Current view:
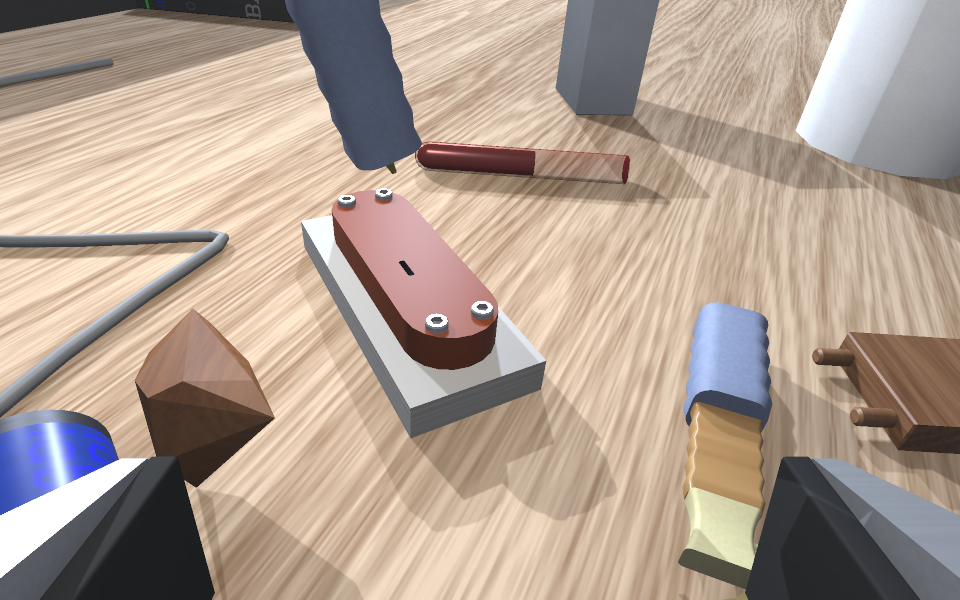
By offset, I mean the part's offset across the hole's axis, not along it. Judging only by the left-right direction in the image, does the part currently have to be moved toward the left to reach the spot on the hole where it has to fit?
No
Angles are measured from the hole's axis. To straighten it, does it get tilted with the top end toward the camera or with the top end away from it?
Top away
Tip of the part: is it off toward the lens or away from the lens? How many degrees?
Away from the lens, 6°
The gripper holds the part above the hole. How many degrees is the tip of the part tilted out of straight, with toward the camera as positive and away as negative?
-6°
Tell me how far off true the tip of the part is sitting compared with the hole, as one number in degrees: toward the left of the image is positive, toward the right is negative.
-16°
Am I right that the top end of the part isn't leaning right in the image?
Yes
